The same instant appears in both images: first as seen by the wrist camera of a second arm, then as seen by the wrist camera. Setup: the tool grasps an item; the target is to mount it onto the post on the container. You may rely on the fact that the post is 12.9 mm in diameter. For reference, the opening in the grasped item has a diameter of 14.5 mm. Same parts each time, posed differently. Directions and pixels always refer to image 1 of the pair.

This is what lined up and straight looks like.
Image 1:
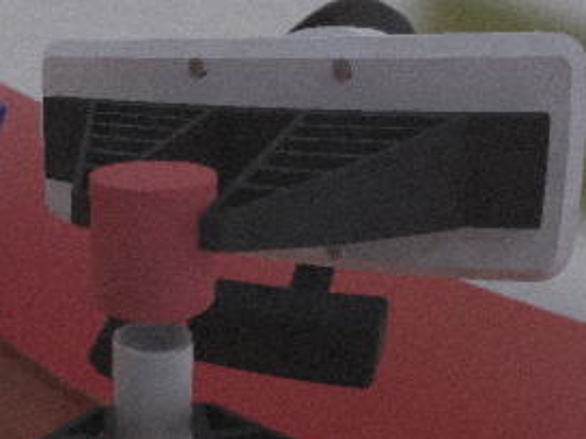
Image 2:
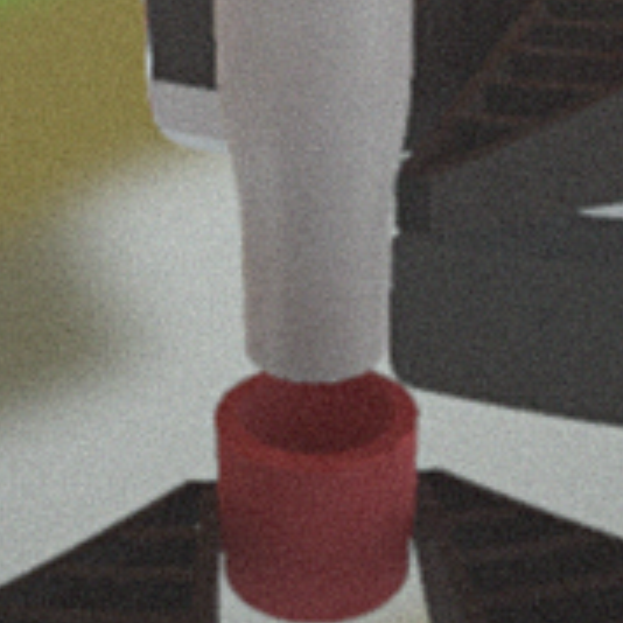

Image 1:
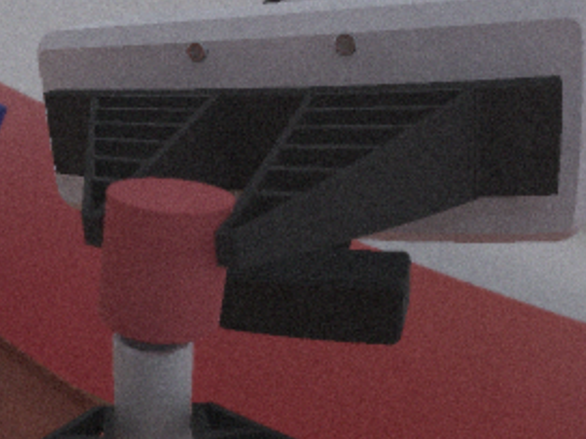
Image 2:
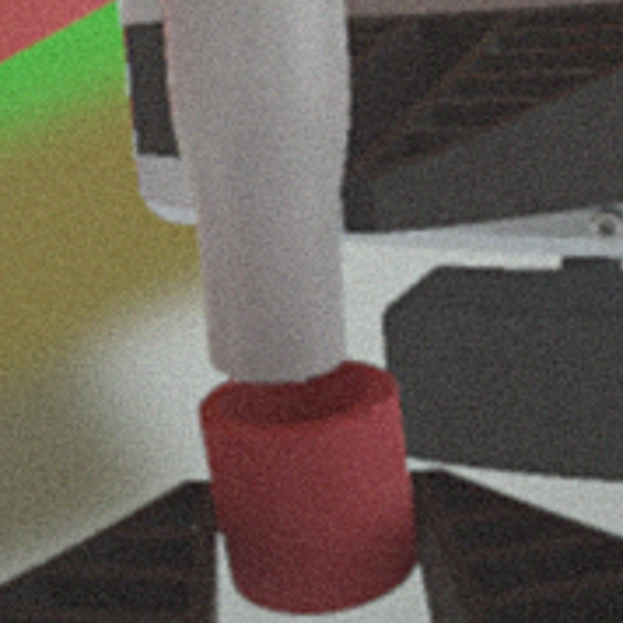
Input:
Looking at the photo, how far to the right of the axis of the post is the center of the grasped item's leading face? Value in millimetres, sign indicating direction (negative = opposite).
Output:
+0.8
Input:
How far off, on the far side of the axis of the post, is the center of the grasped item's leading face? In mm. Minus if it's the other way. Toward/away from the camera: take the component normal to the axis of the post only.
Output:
-1.4

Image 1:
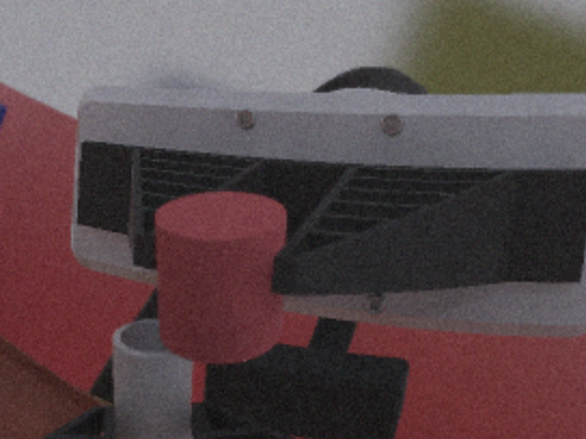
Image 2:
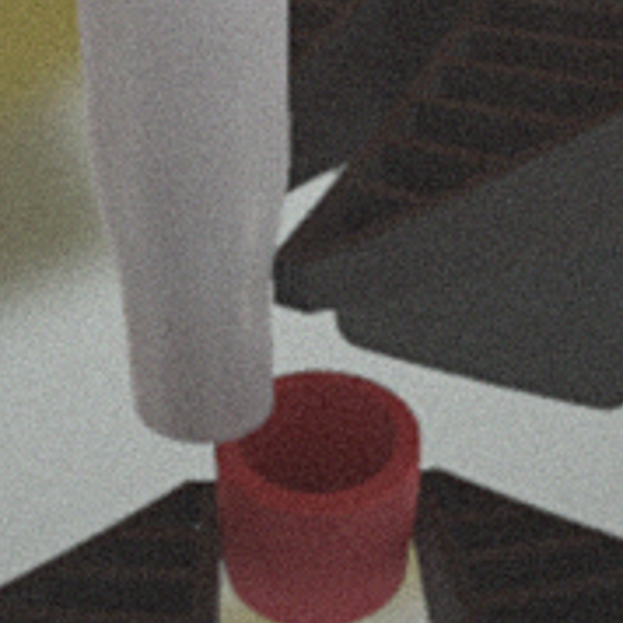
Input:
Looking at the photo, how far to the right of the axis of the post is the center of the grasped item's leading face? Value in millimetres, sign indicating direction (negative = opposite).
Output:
+10.6
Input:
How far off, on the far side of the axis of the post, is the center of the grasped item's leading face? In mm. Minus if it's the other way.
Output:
-2.0

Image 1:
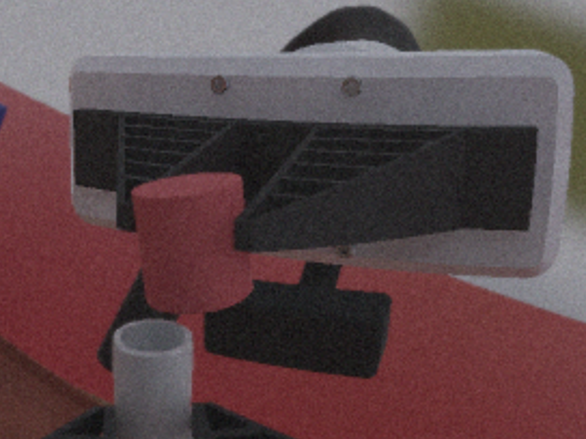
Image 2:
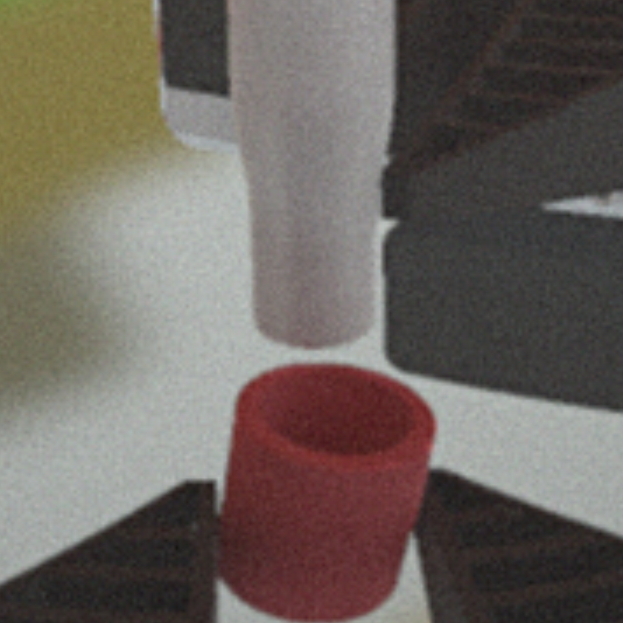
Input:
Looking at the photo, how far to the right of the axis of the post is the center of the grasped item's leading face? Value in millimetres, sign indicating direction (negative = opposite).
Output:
+7.7
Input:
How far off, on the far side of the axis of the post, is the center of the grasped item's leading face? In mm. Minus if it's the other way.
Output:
+11.9

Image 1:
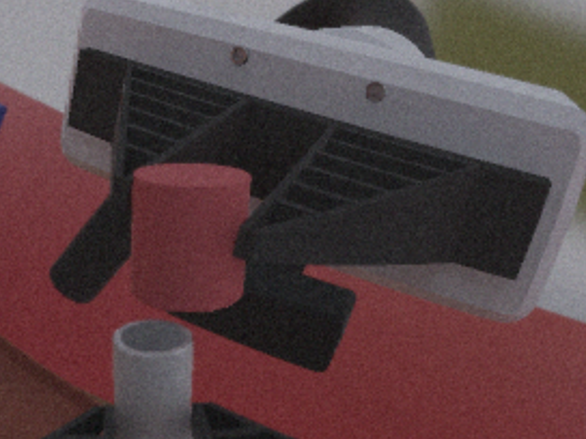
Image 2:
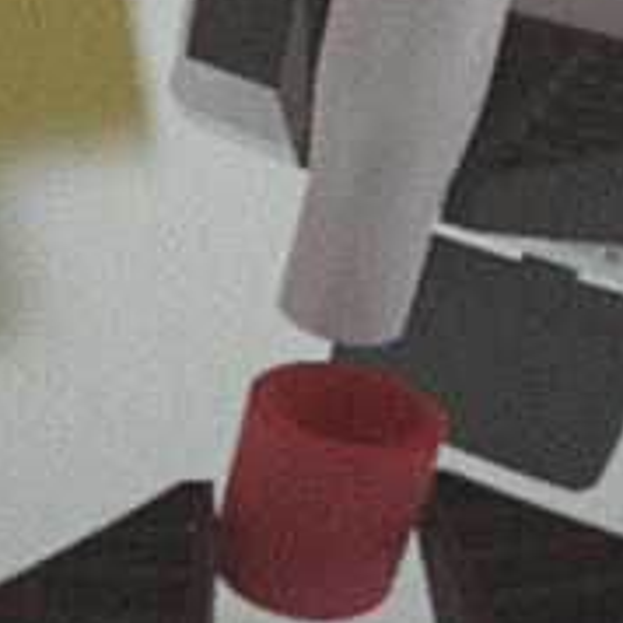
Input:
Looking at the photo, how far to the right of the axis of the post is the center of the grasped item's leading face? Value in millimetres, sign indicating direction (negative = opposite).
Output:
+5.4
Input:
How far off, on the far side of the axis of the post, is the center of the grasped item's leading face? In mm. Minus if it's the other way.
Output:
+6.9

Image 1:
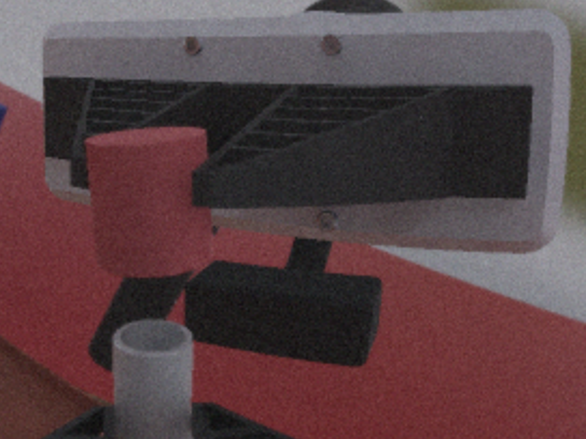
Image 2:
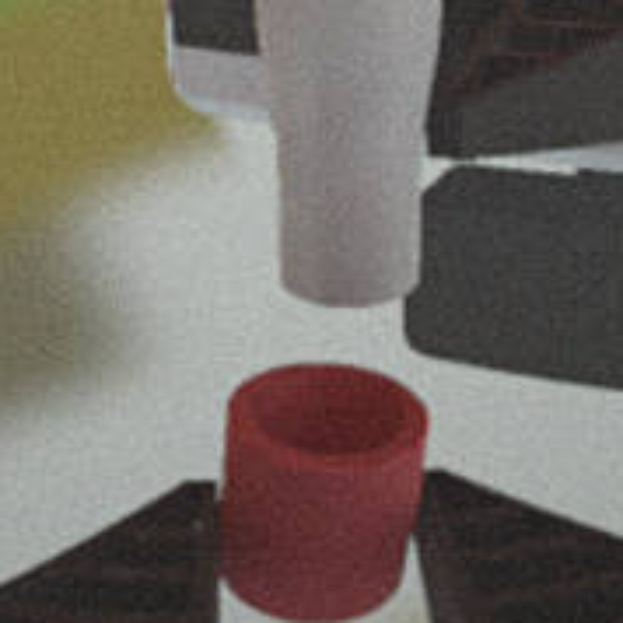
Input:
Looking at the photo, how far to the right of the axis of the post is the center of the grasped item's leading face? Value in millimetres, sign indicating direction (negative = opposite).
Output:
+0.3
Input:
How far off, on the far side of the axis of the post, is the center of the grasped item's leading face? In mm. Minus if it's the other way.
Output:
+4.8
